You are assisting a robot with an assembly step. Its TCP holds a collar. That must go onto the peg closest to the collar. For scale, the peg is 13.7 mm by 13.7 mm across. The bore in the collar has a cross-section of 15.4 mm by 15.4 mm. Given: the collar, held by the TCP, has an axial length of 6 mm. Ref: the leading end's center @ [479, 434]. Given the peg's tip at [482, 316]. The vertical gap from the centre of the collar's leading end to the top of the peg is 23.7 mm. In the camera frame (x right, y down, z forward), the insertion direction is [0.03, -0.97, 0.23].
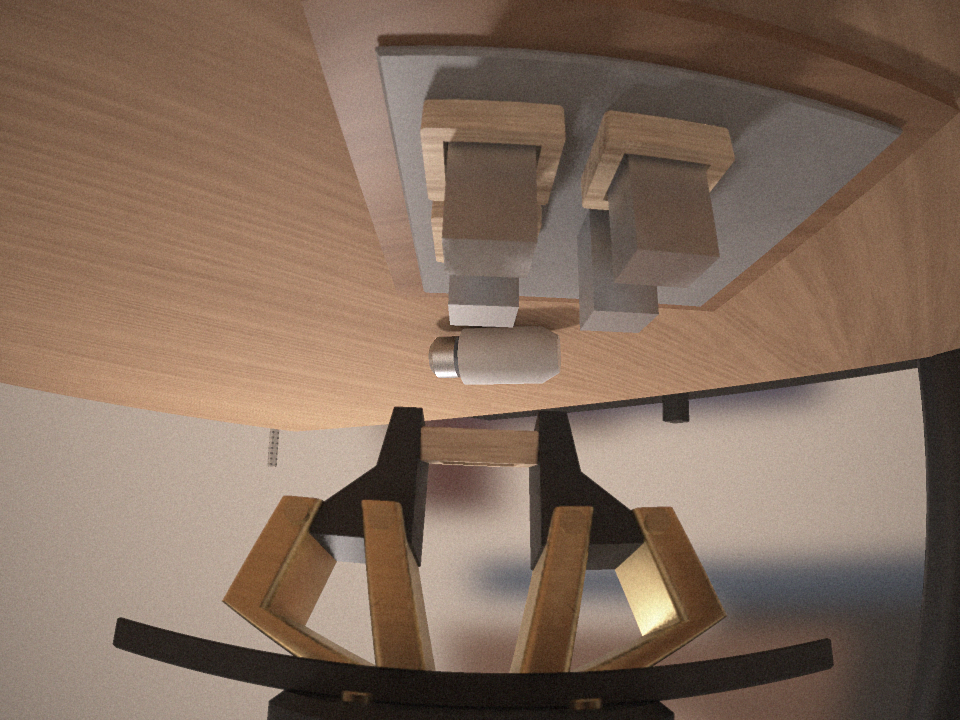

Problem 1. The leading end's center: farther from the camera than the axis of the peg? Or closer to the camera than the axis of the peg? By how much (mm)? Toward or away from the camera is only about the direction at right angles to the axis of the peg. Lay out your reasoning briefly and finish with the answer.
Leading end at [479, 434], peg at [482, 316]
Gap along the axis ≈ 23.7 mm
Pushed straight on, it lands at [483, 323]
Its miss has a component of 7.3 px farther from the camera
Scale that way ≈ 1.44 px/mm
Offset = 7.3 / 1.44 = 5.1 mm
=> farther, 5.1 mm
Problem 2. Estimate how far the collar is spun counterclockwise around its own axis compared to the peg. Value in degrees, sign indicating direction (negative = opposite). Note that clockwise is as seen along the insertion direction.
1
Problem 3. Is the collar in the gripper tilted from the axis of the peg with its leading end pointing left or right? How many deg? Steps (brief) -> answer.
Leading end at [479, 434]
10 mm back along its center line: [477, 482]
If it were straight, that would be at [478, 482]
The difference has a component of 0.5 px left
At about 4.91 px/mm, that's 0.5 / 4.91 = 0.1 mm
Its back end leans asin(0.1 / 10) = 1° that way, so its leading end points right
=> right, 1°
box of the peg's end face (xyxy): [448, 304, 518, 327]
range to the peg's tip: 10.9 cm
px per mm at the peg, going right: 4.9
